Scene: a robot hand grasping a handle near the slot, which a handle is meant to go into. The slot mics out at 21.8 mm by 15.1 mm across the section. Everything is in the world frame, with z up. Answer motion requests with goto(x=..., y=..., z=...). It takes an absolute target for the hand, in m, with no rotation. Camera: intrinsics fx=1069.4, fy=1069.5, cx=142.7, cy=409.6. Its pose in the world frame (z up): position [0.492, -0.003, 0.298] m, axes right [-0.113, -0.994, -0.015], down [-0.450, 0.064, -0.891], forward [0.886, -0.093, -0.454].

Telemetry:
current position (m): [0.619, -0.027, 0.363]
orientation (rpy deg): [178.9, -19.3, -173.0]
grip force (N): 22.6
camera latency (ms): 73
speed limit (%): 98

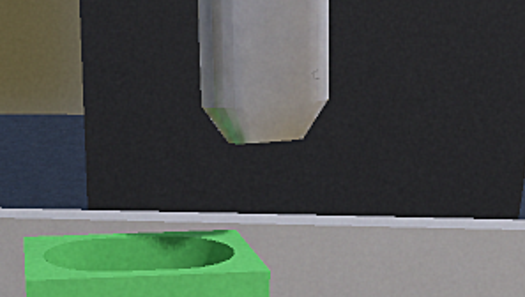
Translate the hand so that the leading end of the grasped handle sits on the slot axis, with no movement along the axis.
goto(x=0.619, y=-0.013, z=0.363)
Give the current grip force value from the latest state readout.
22.6 N
